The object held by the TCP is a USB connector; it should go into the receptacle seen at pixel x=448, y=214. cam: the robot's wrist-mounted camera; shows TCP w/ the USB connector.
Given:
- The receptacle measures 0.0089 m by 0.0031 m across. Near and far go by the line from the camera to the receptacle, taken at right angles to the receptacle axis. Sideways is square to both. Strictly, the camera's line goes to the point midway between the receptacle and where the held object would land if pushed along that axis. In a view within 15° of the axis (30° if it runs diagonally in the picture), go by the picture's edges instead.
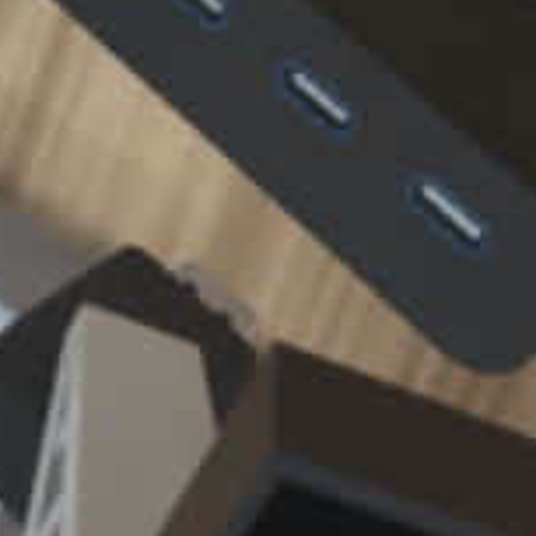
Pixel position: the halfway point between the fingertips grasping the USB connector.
(100, 398)
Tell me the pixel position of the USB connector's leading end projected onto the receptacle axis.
(286, 356)
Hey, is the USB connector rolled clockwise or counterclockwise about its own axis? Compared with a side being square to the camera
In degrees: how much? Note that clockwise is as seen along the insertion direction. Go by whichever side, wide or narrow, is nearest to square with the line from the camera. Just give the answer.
18° counterclockwise
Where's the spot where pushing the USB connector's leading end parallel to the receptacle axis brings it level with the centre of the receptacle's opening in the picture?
(392, 167)
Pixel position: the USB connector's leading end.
(222, 297)
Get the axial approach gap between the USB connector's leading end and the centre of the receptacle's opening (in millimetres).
32
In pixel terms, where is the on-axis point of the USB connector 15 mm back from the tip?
(118, 377)
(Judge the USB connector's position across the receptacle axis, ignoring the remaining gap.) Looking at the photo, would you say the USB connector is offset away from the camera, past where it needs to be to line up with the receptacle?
Yes
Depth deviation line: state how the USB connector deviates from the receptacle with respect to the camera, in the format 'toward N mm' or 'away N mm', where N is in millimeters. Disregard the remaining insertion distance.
away 2 mm
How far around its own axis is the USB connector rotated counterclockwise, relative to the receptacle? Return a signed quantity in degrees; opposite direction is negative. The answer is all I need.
2
